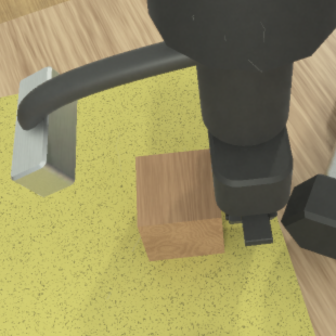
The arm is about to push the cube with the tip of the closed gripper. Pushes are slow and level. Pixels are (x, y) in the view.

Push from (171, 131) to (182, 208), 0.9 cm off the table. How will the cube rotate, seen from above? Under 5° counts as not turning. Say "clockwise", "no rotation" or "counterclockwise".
no rotation
